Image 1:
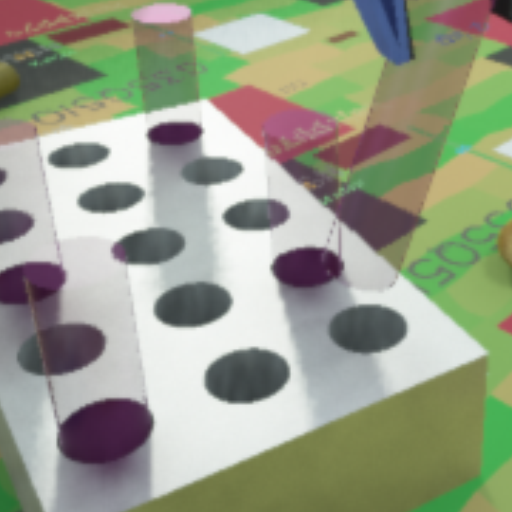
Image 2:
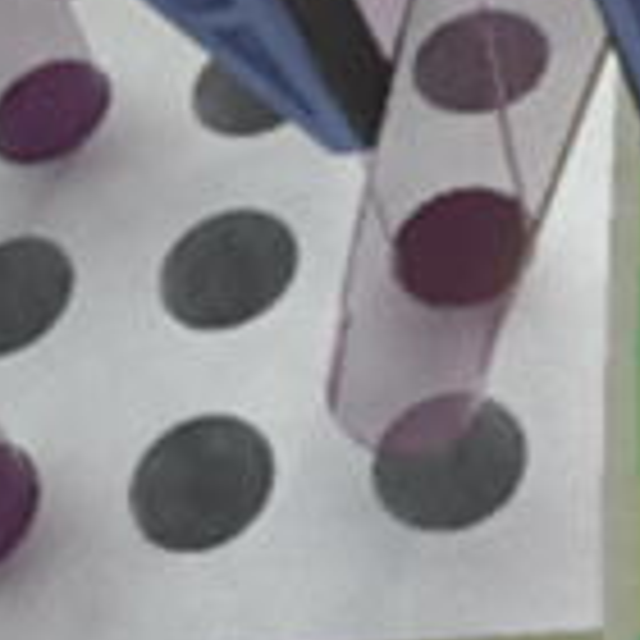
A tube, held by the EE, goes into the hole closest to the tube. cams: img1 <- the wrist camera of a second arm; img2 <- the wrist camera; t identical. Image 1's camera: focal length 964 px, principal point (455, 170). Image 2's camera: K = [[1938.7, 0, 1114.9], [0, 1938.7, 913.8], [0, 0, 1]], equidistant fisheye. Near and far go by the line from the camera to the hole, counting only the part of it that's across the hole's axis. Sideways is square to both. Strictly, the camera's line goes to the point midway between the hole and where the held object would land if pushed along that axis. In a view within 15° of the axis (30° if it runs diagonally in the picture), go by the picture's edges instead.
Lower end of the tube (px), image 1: (358, 273)
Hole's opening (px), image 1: (368, 327)
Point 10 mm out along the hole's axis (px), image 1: (367, 289)
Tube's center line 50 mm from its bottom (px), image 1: (434, 47)
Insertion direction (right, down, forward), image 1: [-0.03, 0.88, 0.47]
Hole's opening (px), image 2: (449, 461)
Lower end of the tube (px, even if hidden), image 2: (402, 389)
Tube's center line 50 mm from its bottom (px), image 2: (485, 95)
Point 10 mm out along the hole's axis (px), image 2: (431, 413)
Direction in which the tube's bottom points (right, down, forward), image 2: [-0.44, 0.22, 0.87]
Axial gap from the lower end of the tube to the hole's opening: 1.47 cm
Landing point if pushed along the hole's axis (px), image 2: (429, 460)
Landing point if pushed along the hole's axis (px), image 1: (359, 330)
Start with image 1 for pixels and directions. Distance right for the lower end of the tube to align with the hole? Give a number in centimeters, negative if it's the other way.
+0.20
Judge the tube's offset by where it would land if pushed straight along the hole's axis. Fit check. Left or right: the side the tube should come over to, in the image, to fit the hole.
Right
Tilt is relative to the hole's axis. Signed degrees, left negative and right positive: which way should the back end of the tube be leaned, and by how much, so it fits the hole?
-18°
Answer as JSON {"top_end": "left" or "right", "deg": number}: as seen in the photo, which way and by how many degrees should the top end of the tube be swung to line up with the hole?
{"top_end": "left", "deg": 18}
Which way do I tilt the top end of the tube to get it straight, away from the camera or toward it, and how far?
Toward the camera, 7 degrees
